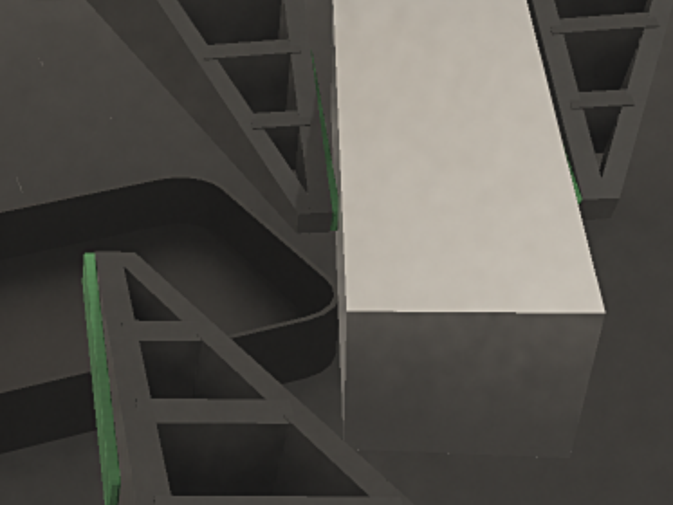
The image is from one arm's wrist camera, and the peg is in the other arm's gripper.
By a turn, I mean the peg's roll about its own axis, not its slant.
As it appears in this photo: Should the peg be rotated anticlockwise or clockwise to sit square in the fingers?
Clockwise
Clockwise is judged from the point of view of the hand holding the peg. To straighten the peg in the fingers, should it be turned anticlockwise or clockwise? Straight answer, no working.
Anticlockwise
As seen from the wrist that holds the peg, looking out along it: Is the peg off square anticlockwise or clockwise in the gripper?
Clockwise
